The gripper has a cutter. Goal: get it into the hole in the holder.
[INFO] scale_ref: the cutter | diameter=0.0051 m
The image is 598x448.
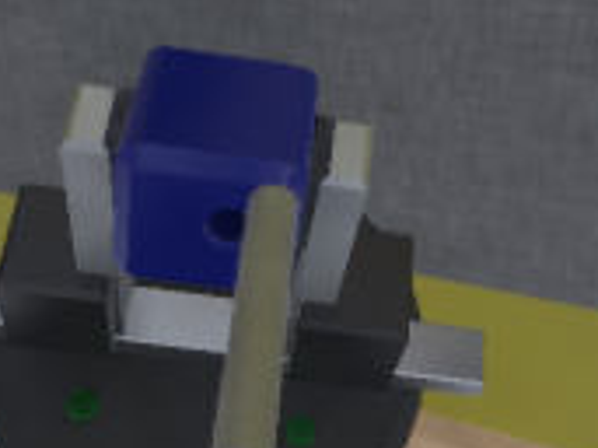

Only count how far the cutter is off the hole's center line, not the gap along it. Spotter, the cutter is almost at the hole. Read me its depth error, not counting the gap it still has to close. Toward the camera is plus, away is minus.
+12.5 mm
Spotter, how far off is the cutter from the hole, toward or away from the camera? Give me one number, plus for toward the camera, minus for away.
+12.5 mm
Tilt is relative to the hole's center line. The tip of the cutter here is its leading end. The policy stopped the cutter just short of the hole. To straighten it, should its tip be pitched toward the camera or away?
Its tip should be pitched toward the camera.
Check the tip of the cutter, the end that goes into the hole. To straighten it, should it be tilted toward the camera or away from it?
Toward the camera
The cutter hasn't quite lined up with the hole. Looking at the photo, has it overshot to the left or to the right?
It has overshot to the right.
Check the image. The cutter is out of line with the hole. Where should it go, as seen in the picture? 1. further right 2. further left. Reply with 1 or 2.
2
